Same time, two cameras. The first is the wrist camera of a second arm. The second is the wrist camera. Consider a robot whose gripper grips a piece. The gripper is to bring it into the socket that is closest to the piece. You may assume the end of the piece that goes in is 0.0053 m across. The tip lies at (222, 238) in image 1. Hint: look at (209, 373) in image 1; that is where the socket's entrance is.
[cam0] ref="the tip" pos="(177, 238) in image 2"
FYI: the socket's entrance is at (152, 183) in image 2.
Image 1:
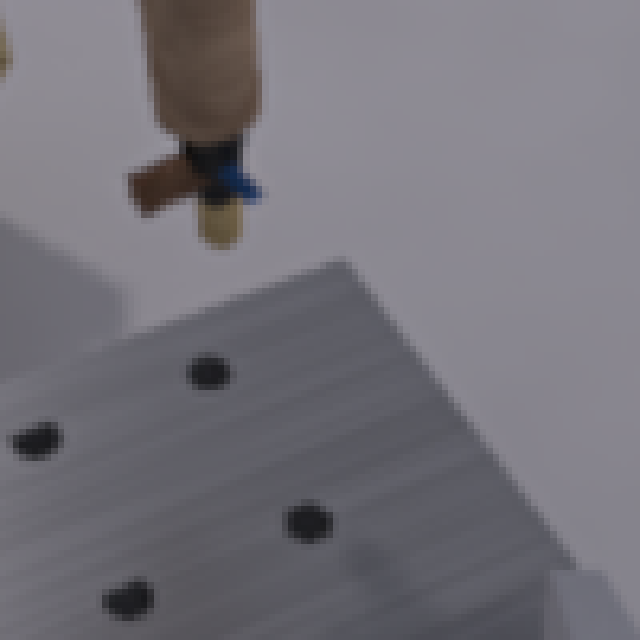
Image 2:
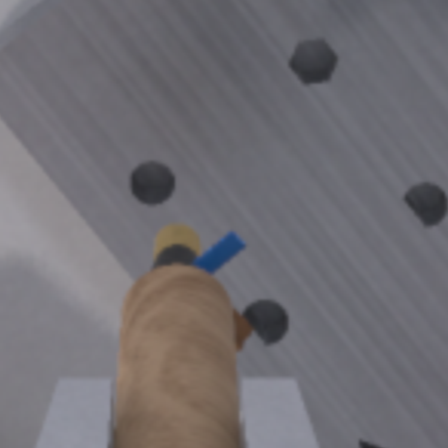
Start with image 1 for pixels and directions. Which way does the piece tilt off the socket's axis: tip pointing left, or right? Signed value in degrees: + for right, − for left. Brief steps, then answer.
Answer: Tip at (222, 238)
30 mm back along its center line: (200, 38)
If it were straight, that would be at (229, 39)
The difference has a component of 28.7 px left
At about 9.53 px/mm, that's 28.7 / 9.53 = 3.0 mm
Its back end leans asin(3.0 / 30) = 6° that way, so its tip points right
Answer: 6
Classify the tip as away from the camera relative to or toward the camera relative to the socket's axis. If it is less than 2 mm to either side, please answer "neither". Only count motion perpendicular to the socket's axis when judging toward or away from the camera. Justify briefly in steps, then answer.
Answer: Image 1: tip at (222, 238), socket at (209, 373)
Image 2: tip at (177, 238), socket at (152, 183)
Let g be the gap along the axis, d the offset away from image 1's camera, and s the offset to the right in image 1
s ≈ 1.1 mm
In image 1 it looks 15.7 mm out along the axis: 0.65 g + 0.76 d = 15.7
In image 2 it looks 3.5 mm across the axis (right is positive): -0.97 d - 0.25 s = 3.5
Solving: g = 28.7 mm, d = -3.9 mm
Answer: Toward
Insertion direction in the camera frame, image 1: [-0.04, 0.67, 0.75]
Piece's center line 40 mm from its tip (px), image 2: (177, 402)
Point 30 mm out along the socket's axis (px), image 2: (145, 255)
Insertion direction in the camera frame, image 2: [0.01, -0.25, 0.97]
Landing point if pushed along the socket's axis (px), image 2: (180, 170)
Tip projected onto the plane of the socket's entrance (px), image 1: (217, 397)
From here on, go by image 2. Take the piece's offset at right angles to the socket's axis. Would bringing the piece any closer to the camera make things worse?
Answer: Yes
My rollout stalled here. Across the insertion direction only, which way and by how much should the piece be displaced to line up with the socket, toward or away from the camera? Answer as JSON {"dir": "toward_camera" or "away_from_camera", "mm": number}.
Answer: {"dir": "away_from_camera", "mm": 1.9}
